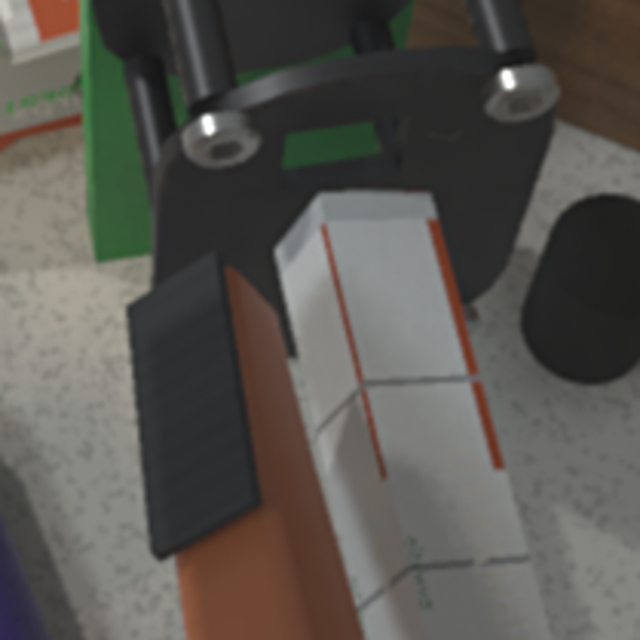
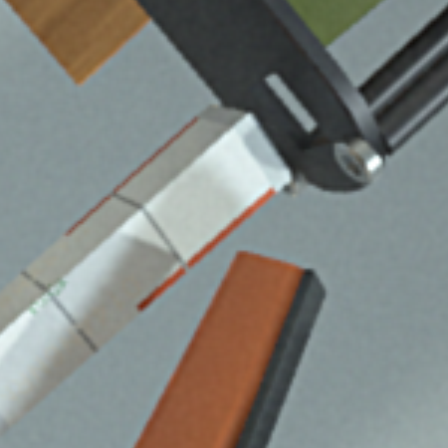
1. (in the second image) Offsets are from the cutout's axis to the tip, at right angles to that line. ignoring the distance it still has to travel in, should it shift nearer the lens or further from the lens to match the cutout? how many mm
further from the lens, 0.8 mm
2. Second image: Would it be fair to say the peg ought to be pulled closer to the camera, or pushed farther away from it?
pushed
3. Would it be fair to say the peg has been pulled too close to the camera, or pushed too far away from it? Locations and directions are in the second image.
pulled
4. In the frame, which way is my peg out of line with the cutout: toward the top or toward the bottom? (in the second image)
top
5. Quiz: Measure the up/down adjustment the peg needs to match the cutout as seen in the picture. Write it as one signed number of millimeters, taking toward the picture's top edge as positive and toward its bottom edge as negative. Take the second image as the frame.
-0.8 mm
